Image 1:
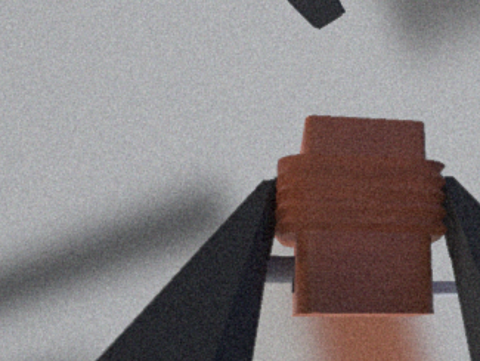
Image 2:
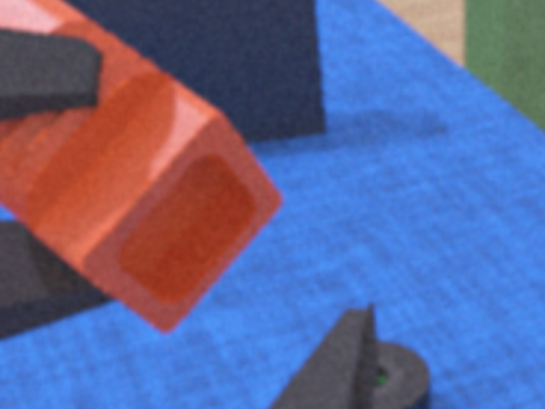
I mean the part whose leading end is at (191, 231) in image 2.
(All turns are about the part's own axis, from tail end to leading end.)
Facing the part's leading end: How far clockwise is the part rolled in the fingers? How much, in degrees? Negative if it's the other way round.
-8.9

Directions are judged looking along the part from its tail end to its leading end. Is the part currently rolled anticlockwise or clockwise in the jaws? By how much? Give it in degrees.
clockwise, 8.9°

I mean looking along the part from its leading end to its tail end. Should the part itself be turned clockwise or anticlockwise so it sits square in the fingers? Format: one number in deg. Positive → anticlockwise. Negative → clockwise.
-8.9

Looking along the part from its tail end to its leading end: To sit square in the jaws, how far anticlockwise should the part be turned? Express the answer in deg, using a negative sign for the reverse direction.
8.9
